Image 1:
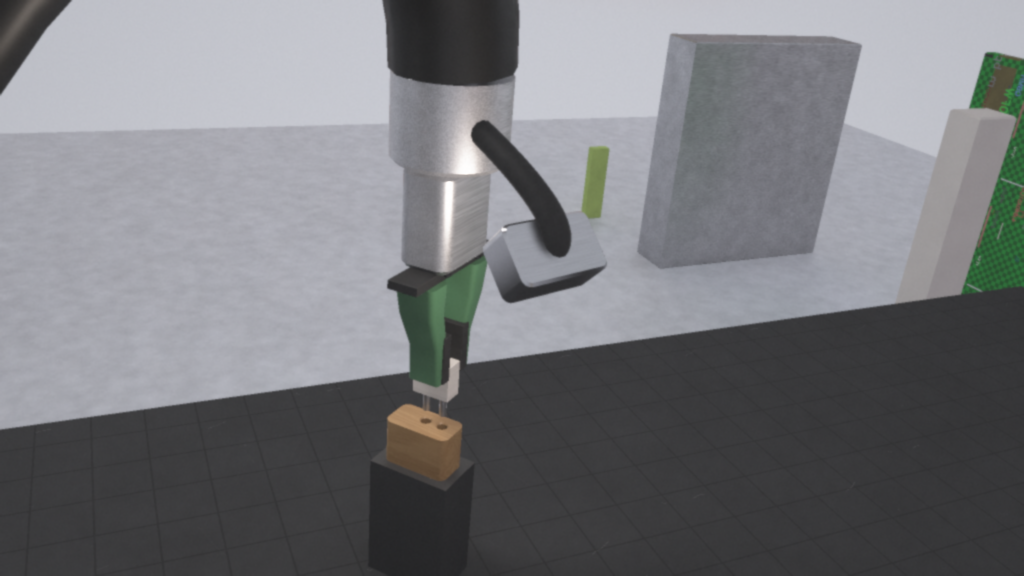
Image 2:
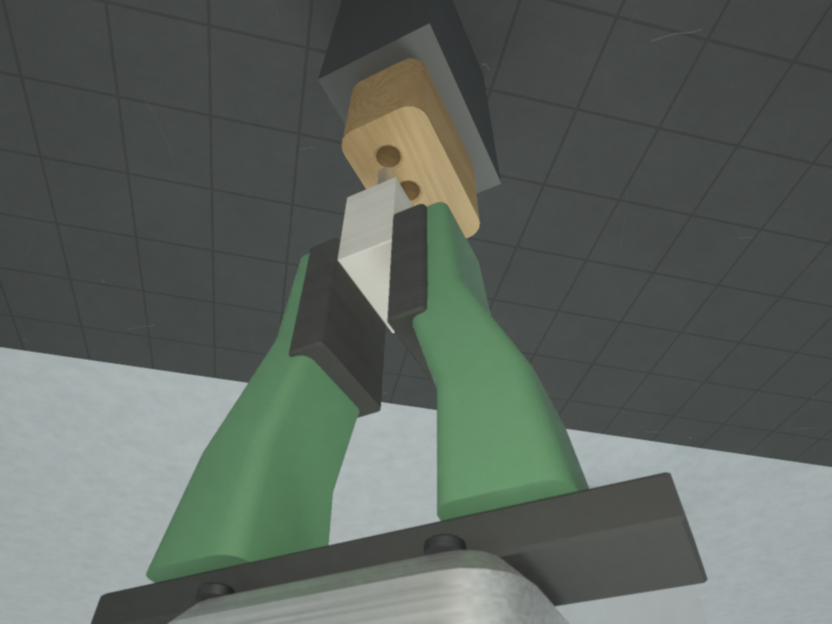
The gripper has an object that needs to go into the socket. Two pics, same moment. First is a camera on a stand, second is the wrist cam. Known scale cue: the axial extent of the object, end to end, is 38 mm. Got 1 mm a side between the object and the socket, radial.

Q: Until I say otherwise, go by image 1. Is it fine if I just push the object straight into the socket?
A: Yes. It's lined up and straight, so guide it straight in.
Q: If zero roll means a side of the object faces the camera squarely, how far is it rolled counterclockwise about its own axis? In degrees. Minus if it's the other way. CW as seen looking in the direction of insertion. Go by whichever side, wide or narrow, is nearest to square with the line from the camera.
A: -31
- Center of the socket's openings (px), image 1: (433, 423)
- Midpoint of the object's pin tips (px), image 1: (434, 412)
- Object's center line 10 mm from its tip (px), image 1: (435, 398)
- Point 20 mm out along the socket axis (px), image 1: (435, 396)
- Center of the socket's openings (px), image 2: (398, 175)
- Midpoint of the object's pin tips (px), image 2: (397, 192)
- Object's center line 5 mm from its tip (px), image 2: (396, 203)
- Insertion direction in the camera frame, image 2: [0.01, -0.70, 0.71]
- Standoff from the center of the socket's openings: 8.3 mm
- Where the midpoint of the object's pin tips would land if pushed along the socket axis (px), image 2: (398, 175)
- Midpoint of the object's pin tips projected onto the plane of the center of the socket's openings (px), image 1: (433, 423)
